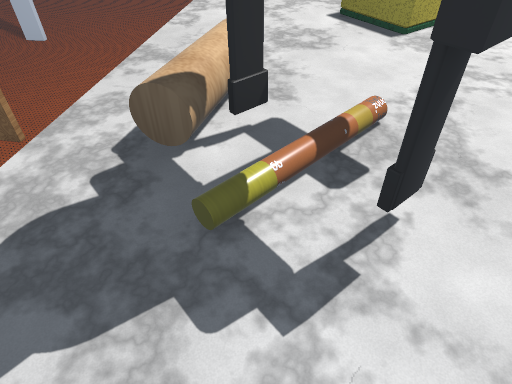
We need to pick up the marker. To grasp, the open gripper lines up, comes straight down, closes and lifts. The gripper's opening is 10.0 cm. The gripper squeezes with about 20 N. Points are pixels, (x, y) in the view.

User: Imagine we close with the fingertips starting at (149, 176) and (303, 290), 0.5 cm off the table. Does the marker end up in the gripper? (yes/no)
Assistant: yes
